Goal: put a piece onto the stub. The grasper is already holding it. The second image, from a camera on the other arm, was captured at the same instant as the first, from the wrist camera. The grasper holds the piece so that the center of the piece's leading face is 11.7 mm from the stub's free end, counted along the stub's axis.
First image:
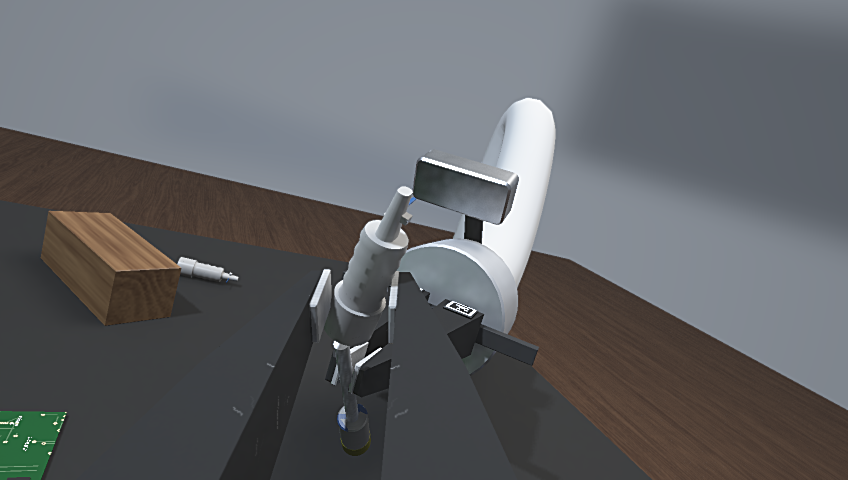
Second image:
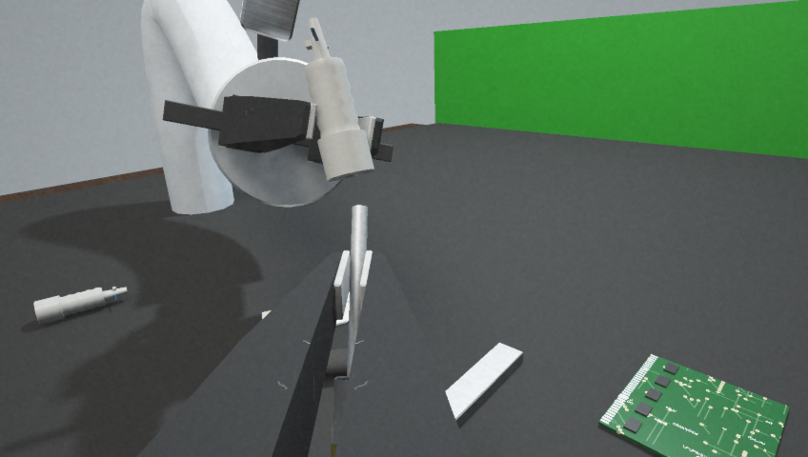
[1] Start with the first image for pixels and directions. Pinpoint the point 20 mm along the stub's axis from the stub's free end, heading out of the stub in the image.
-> (336, 308)
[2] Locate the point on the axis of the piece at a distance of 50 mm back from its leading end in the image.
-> (398, 207)
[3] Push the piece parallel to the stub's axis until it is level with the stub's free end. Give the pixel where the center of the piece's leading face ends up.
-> (350, 346)
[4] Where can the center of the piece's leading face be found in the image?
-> (347, 326)
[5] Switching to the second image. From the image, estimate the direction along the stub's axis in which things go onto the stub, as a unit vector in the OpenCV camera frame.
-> [0.00, 0.96, -0.26]
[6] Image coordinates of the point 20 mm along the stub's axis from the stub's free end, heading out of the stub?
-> (361, 154)
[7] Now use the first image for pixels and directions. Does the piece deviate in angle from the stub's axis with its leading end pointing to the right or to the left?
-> Left
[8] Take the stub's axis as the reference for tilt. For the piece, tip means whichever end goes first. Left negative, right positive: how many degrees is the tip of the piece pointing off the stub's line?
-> -22°
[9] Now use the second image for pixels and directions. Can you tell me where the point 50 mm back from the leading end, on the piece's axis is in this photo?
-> (317, 37)
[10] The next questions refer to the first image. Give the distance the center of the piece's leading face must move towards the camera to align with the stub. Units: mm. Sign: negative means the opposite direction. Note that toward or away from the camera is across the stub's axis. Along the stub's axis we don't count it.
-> -1.9
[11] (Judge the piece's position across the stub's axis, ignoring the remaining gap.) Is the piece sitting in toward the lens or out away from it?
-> in
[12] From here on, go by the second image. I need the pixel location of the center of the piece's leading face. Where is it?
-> (351, 175)
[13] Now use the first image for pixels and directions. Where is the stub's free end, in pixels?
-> (341, 343)
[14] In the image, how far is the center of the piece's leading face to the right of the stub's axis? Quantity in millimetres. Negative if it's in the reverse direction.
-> 2.9
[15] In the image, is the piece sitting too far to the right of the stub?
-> Yes
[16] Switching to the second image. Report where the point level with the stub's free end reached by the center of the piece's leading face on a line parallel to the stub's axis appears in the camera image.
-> (350, 207)
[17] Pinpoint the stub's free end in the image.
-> (359, 207)
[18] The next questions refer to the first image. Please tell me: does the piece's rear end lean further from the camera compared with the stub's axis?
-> Yes
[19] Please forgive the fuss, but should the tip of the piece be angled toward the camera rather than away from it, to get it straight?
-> No
